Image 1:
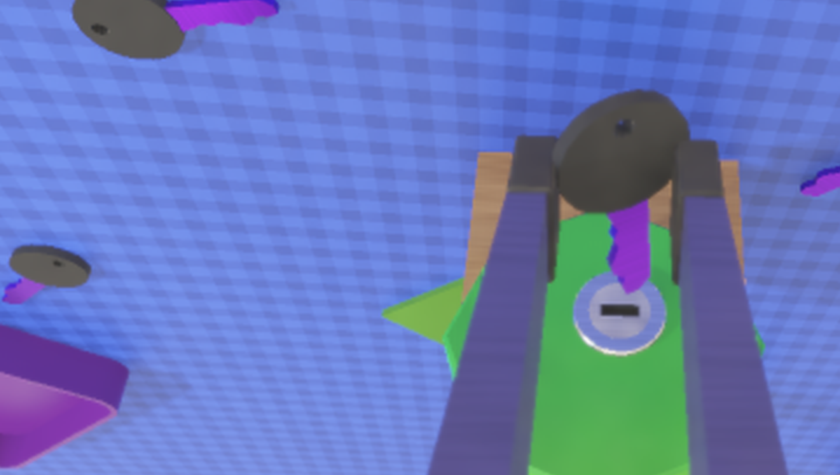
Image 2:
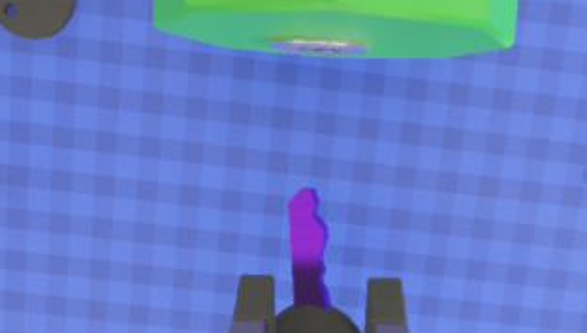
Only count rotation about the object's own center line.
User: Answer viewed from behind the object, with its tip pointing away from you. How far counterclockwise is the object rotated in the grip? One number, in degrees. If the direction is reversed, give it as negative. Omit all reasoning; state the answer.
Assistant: +25.2
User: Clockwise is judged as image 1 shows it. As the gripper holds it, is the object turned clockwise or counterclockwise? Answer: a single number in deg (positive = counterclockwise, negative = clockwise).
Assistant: +25.2
